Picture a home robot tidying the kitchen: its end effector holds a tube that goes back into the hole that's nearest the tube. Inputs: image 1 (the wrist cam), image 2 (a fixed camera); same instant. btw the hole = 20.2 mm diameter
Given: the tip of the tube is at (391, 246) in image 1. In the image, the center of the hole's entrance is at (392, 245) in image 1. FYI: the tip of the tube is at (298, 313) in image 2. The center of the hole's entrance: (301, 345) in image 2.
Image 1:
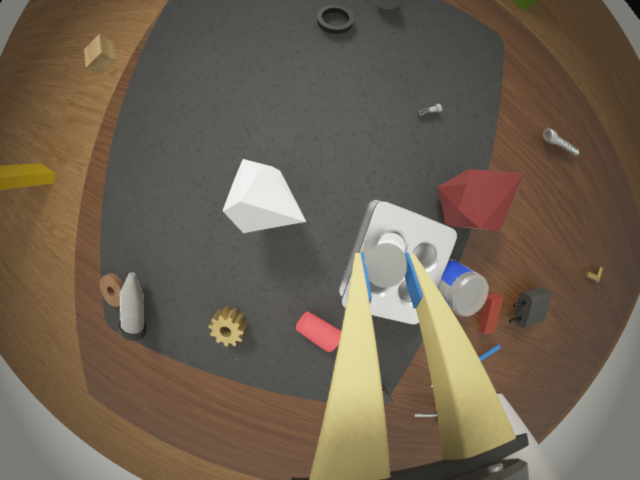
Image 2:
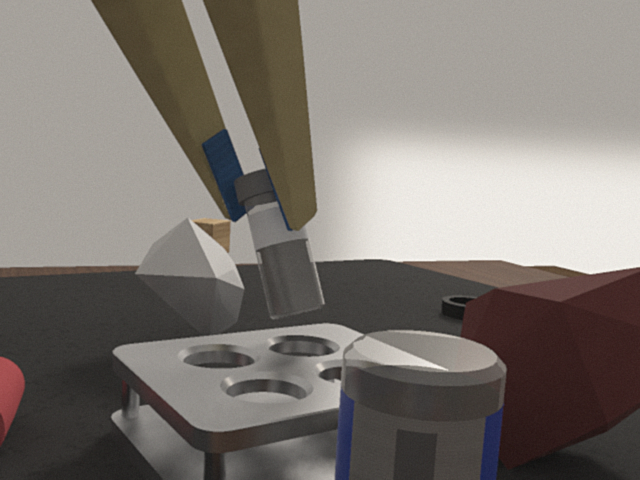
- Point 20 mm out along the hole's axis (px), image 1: (402, 253)
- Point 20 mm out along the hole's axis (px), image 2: (305, 281)
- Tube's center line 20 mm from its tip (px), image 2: (283, 251)
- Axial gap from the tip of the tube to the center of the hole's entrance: 8.9 mm
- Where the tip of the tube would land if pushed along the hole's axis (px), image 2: (296, 341)
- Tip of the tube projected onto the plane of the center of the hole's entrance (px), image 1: (387, 243)
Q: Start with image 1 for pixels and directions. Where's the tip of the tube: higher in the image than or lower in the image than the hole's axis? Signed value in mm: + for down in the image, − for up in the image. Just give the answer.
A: -1.8
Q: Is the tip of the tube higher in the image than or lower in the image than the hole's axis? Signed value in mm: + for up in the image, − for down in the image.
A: 1.8
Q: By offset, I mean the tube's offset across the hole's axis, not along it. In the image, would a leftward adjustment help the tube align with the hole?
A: No
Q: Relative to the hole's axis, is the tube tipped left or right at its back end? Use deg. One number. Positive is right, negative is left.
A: -21
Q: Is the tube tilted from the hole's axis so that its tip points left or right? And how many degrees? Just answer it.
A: 21 degrees right
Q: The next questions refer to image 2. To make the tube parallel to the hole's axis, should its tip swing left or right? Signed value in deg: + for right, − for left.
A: -16
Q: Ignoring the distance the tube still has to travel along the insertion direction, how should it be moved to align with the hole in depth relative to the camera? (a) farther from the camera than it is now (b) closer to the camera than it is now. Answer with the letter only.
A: b
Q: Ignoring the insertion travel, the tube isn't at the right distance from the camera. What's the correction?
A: Bring it closer to the camera.
